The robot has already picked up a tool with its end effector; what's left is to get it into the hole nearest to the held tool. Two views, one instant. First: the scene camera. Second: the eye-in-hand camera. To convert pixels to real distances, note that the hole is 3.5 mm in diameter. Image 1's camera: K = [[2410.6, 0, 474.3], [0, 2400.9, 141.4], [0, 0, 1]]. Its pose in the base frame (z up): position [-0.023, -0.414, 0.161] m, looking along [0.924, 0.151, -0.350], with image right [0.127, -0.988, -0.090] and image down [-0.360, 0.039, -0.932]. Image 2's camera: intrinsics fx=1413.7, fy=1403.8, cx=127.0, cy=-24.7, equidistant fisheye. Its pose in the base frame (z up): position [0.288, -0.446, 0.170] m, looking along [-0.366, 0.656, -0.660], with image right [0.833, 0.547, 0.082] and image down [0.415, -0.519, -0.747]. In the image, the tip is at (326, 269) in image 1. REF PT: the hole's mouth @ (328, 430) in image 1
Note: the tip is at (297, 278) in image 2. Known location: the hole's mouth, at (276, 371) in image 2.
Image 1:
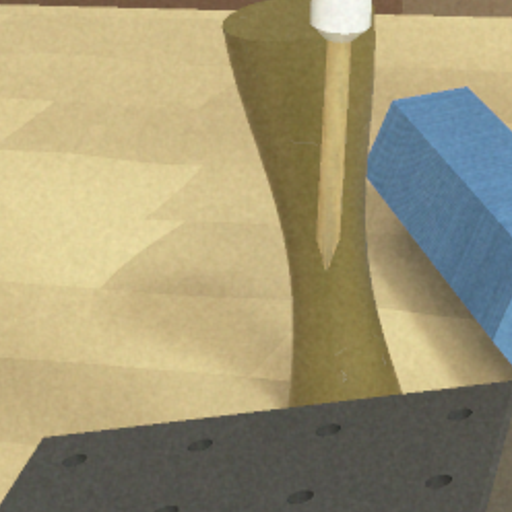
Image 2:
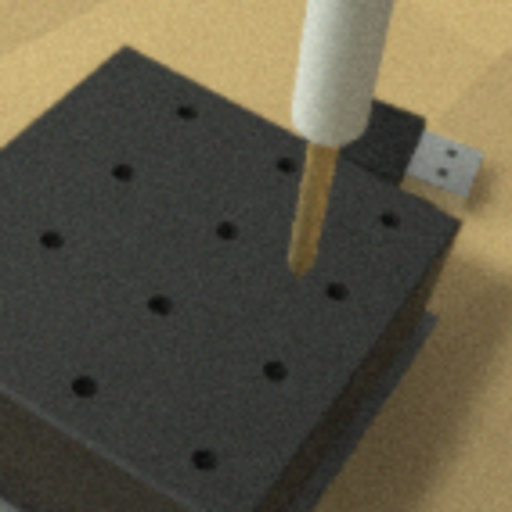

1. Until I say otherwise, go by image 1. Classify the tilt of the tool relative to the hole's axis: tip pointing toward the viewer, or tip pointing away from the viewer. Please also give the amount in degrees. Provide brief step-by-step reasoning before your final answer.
If it were straight, the tool would be seen about 69° from end-on
It's seen about 65° from end-on
Its tail end leans 69 - 65 = 4° toward the viewer, so its tip points away from the viewer
Answer: 4° away
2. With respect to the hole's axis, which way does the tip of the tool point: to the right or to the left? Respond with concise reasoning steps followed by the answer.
Tip at (326, 269)
30 mm back along its center line: (338, 54)
If it were straight, that would be at (274, 56)
The difference has a component of 62.4 px to the right
At about 7.9 px/mm, that's 62.4 / 7.9 = 7.9 mm
Its tail end leans asin(7.9 / 30) = 15° that way, so its tip points to the left
Answer: left
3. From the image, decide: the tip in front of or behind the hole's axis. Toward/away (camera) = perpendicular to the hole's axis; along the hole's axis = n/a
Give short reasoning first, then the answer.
Image 1: tip at (326, 269), hole at (328, 430)
Image 2: tip at (297, 278), hole at (276, 371)
Let g be the gap along the axis, d the offset away from image 1's camera, and s the offset to the right in image 1
s ≈ 4.9 mm
In image 1 it looks 20.5 mm out along the axis: 0.91 g + 0.42 d = 20.5
In image 2 it looks -1.4 mm across the axis (right is positive): 1.0 d + 0.06 s = -1.4
Solving: g = 23.3 mm, d = -1.7 mm
Answer: in front
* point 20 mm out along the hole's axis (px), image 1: (295, 297)
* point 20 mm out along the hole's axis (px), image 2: (311, 272)
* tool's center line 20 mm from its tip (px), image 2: (315, 190)
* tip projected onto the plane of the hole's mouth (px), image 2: (256, 394)
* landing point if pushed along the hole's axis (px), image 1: (364, 426)
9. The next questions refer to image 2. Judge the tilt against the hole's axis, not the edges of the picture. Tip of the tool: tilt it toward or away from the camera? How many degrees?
Toward, 16°
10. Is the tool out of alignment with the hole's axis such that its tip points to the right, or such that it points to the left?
right
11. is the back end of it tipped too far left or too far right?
left
